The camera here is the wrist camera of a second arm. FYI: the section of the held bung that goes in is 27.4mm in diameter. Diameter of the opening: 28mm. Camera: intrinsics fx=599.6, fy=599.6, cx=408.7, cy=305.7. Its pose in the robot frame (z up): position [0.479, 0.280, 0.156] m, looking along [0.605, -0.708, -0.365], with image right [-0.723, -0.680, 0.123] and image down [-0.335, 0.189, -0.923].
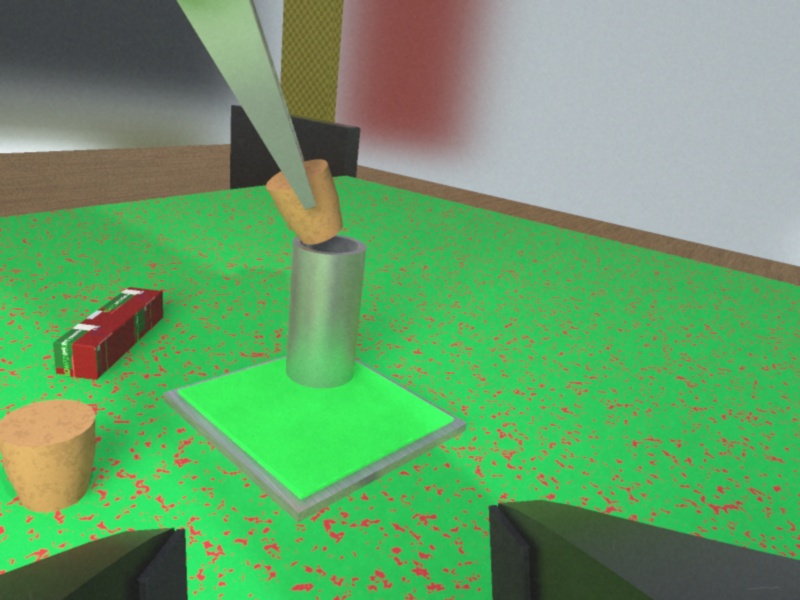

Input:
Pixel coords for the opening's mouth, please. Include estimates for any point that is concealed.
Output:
(330, 243)
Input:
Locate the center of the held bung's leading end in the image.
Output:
(322, 232)
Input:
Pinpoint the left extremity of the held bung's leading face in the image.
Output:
(301, 239)
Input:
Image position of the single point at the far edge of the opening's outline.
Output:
(330, 235)
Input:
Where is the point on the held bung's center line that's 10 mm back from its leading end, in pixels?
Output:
(313, 213)
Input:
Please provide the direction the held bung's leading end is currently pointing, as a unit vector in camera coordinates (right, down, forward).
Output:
[0.30, 0.79, 0.54]
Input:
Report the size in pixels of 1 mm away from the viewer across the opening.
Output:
0.6
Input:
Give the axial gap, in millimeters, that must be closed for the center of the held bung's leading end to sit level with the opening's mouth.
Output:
5.4 mm
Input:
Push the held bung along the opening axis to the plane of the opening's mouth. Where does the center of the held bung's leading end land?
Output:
(321, 243)
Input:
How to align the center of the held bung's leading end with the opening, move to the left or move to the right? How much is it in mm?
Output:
4.1 mm right
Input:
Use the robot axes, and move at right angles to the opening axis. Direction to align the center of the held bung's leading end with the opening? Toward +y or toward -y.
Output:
-y
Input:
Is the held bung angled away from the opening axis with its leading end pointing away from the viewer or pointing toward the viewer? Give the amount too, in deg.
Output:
11 degrees away
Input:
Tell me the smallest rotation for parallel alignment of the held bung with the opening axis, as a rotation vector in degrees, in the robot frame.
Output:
[26, -9, 0]
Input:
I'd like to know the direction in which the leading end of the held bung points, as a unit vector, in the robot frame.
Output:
[-0.15, -0.44, -0.89]
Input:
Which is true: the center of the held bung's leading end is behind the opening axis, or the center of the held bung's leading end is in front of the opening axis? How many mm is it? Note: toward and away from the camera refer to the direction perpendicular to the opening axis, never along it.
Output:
0.6 mm in front
